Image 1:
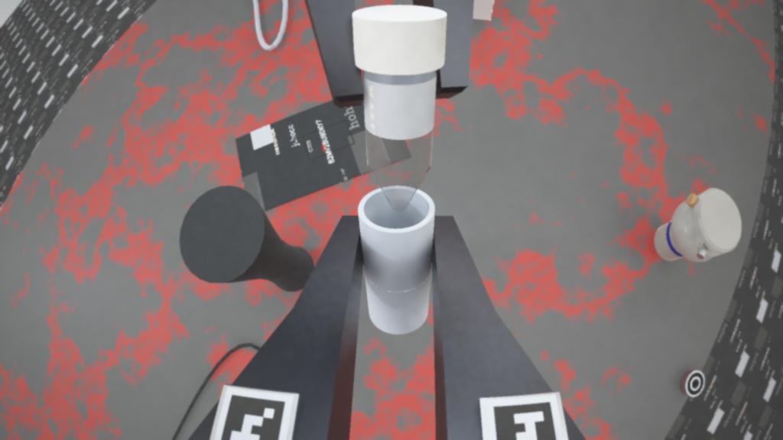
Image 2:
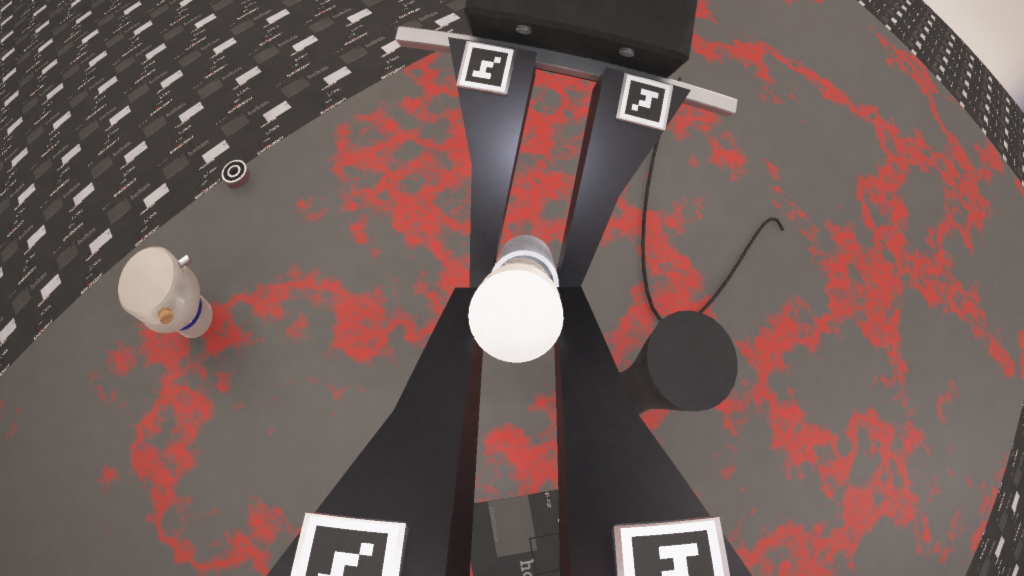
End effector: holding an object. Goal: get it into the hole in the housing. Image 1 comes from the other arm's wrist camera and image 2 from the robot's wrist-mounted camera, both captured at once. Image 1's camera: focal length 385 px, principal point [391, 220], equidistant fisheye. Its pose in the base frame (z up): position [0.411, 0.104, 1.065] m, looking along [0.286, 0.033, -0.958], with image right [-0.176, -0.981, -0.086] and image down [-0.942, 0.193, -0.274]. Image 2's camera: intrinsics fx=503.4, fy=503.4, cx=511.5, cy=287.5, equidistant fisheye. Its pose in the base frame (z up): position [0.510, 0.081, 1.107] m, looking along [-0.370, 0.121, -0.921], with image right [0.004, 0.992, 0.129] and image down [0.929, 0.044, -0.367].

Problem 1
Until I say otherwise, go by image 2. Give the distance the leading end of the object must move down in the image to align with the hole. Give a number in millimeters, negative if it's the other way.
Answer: 2.5
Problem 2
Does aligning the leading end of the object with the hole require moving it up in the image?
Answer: No
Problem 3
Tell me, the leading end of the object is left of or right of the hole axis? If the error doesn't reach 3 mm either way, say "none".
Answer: none
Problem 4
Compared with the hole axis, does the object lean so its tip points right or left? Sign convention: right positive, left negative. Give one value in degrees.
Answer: 1
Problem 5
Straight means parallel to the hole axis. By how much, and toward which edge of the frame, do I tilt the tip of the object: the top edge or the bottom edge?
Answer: 2° toward the top edge
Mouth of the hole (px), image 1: [396, 207]
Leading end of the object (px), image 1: [399, 206]
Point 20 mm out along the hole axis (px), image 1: [395, 149]
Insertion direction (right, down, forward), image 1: [0.02, 0.77, 0.64]
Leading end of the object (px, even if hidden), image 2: [522, 278]
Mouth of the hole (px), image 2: [523, 285]
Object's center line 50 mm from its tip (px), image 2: [516, 311]
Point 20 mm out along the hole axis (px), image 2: [522, 298]
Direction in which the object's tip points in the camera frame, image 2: [0.05, -0.17, 0.98]
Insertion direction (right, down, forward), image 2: [0.04, -0.20, 0.98]
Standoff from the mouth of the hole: 2.1 mm
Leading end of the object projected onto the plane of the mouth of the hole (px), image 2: [522, 277]
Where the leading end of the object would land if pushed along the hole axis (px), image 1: [399, 212]
